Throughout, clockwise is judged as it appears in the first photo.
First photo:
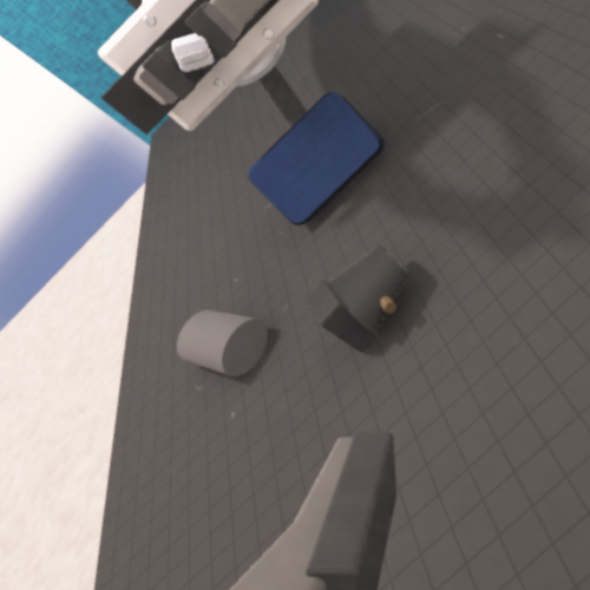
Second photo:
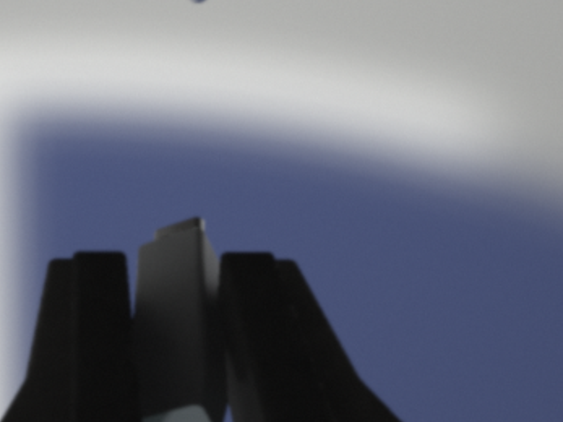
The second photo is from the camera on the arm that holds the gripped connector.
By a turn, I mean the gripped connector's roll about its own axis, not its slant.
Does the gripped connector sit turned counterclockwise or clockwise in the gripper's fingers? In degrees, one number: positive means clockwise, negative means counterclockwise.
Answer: +26
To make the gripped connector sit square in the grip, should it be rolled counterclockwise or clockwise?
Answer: counterclockwise
